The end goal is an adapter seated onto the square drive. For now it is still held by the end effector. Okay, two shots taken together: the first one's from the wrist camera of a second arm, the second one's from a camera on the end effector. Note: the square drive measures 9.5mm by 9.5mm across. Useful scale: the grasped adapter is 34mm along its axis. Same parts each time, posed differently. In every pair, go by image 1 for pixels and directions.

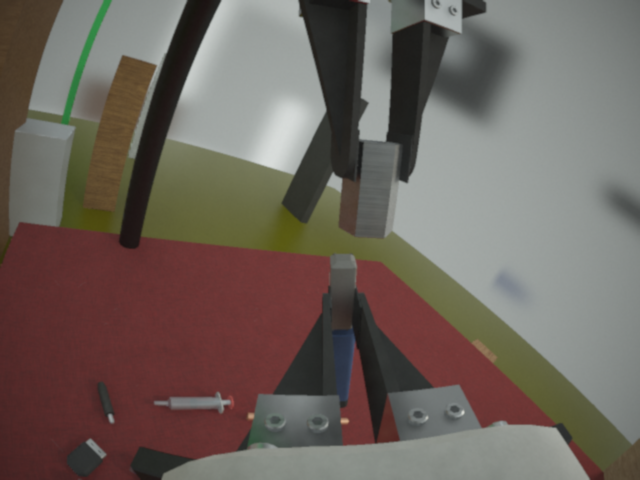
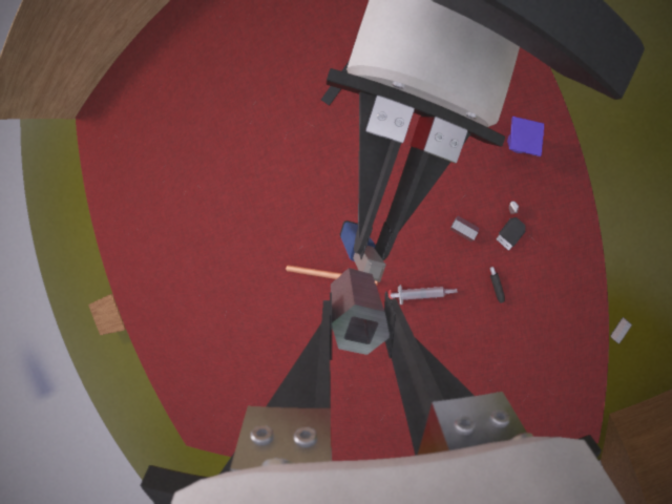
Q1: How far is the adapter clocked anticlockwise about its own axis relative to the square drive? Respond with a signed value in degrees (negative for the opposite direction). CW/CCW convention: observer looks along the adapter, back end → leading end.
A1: 0
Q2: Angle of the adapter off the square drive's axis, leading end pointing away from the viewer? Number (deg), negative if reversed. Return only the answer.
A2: -3
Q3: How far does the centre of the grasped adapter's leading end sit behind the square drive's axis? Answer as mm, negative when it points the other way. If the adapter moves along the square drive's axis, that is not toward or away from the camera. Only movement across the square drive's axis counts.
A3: +9
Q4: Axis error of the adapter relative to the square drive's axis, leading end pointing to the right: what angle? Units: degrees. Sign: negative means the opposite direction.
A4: -3
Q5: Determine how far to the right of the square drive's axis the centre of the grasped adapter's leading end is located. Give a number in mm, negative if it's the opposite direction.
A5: +8
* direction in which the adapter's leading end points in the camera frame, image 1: [-0.05, 0.92, 0.39]
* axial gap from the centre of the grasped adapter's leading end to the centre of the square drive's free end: 8 mm

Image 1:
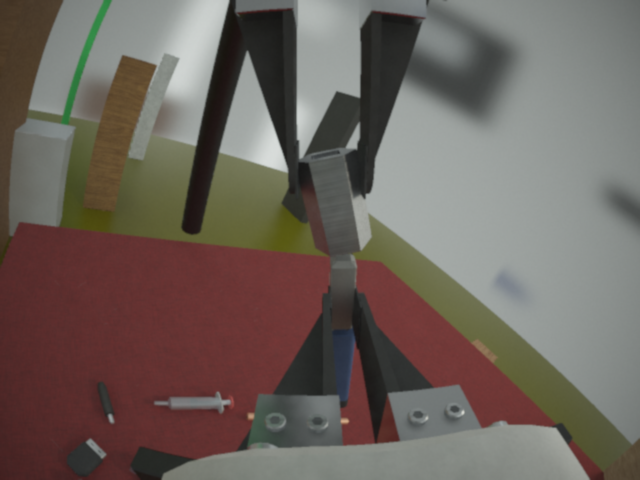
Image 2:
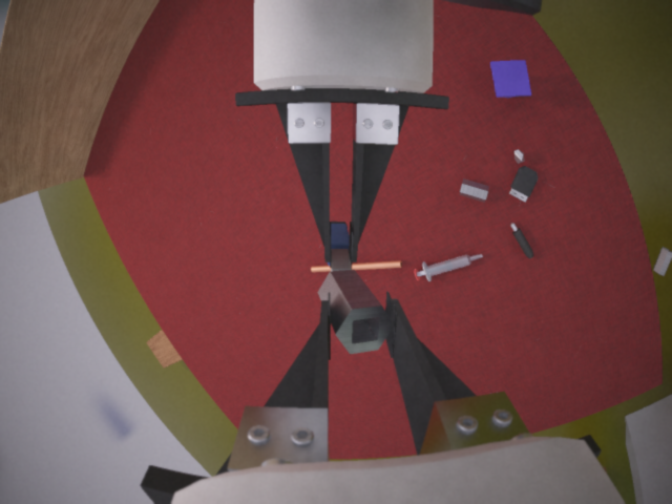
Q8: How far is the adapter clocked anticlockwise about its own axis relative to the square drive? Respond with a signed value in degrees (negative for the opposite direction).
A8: 0
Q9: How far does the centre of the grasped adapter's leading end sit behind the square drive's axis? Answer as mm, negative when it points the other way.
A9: +2
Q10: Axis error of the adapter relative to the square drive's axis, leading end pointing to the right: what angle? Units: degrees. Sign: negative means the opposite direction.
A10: +12
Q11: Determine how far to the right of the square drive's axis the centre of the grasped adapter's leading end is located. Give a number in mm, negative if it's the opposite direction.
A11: 0
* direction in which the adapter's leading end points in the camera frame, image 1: [0.21, 0.88, 0.42]
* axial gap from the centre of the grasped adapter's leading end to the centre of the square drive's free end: 5 mm

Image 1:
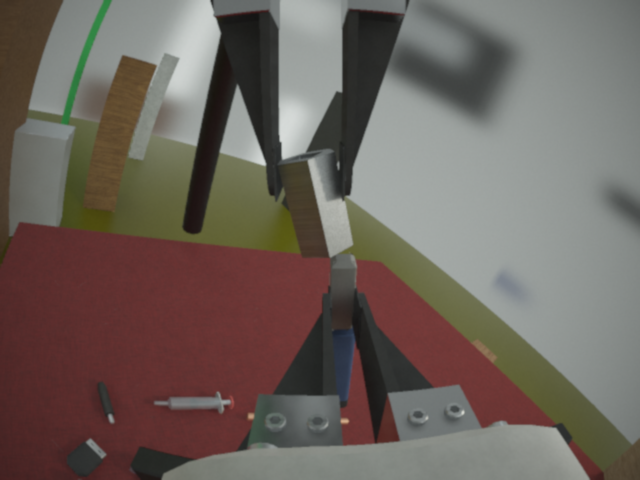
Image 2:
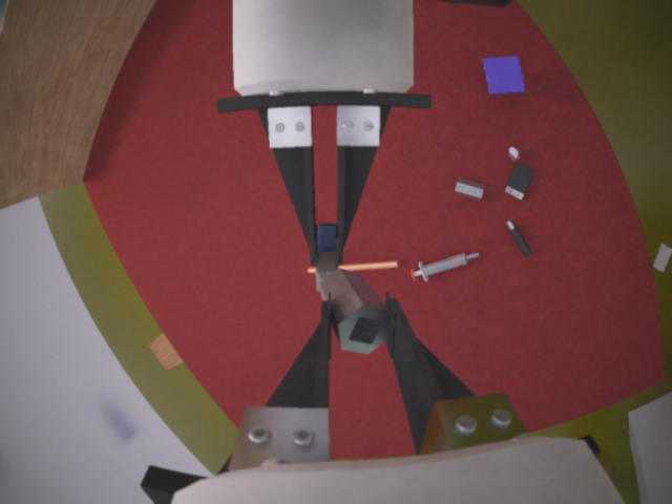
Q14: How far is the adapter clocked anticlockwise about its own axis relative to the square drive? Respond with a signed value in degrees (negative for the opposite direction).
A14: -23
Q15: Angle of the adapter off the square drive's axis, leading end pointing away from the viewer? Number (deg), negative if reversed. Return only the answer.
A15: 0
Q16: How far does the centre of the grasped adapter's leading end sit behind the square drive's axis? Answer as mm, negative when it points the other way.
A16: +1
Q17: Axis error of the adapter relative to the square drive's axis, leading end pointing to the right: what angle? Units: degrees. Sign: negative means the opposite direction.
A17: +12
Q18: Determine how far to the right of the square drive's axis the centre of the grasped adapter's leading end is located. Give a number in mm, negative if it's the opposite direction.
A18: -7
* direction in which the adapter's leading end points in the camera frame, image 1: [0.21, 0.89, 0.41]
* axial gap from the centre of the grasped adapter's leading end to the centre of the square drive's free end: 4 mm

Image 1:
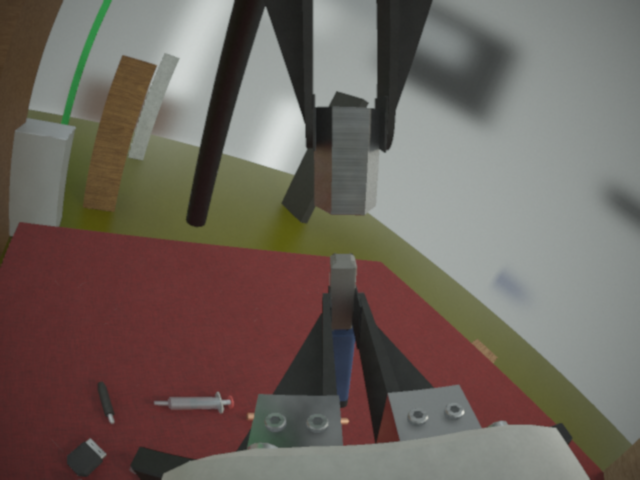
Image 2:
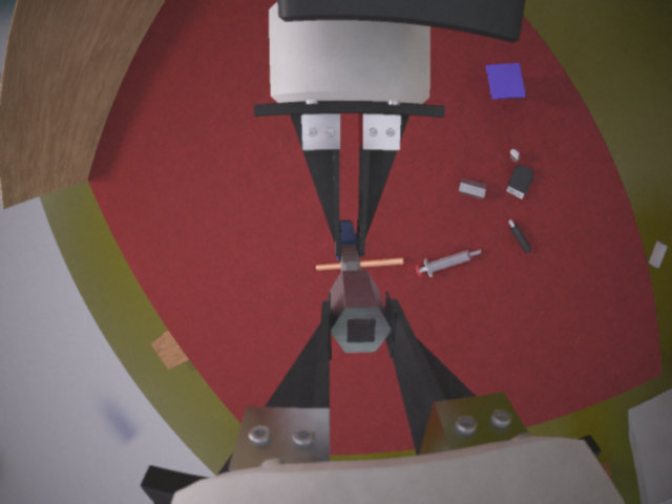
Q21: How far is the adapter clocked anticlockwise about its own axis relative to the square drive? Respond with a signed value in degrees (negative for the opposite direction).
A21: 0
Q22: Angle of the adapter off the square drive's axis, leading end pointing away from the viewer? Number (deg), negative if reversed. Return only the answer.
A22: 0
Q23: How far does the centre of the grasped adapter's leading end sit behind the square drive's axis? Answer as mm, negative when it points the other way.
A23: 0
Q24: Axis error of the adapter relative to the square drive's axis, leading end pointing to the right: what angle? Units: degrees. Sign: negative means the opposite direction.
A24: 0
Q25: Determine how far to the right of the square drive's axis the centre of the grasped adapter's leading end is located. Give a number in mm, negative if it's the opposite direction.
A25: 0
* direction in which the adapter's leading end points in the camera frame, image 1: [0.00, 0.90, 0.44]
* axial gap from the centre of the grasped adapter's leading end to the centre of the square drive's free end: 20 mm
